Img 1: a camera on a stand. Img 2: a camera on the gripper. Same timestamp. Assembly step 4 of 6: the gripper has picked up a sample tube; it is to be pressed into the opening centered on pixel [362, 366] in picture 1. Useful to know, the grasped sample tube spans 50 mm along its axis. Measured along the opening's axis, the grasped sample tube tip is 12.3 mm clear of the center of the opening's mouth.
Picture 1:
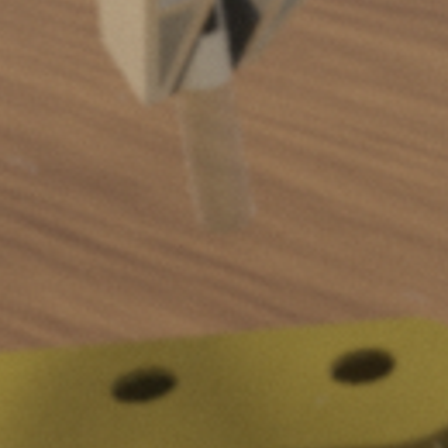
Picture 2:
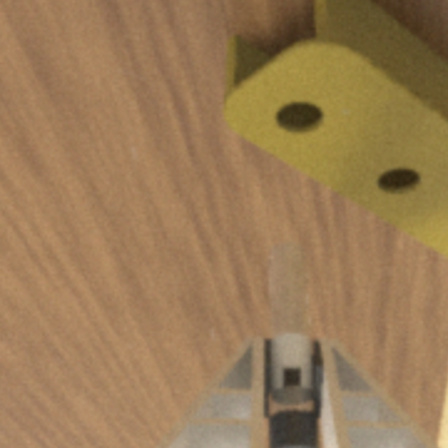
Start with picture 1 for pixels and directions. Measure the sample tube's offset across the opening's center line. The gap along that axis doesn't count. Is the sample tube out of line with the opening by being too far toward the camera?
No
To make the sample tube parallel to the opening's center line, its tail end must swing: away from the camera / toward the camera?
Away
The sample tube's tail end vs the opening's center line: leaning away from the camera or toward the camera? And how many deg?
5° toward
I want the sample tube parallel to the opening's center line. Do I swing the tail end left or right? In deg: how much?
2° left
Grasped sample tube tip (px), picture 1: (225,220)
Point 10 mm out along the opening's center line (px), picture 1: (351,306)
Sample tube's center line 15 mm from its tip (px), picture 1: (211,133)
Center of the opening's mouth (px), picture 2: (299,117)
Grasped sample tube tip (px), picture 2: (287,251)
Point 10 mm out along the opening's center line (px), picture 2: (300,156)
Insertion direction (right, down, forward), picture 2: [-0.01, -0.85, 0.52]
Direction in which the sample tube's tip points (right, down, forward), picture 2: [-0.04, -0.80, 0.60]
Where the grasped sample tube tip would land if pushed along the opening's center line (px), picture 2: (286,207)
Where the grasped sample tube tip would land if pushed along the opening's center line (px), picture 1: (240,291)
